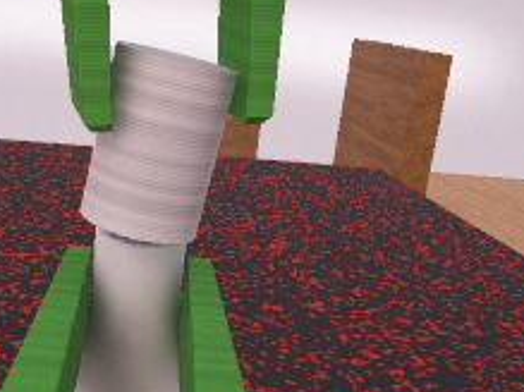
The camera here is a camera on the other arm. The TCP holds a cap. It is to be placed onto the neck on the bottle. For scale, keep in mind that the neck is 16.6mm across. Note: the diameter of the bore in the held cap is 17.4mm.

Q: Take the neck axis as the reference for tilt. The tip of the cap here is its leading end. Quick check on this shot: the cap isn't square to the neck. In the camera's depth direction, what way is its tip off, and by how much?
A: Toward the camera, 3.4°
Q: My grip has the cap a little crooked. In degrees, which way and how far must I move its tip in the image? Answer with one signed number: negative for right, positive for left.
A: -8.3°
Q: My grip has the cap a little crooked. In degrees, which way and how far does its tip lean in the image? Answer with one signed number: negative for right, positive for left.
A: 8.3°
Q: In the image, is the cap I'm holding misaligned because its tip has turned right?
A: No
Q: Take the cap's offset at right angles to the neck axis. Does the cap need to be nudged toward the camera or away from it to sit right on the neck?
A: Away from it
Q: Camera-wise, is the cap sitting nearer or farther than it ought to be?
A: nearer
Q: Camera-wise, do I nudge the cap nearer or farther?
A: farther
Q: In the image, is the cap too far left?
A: Yes
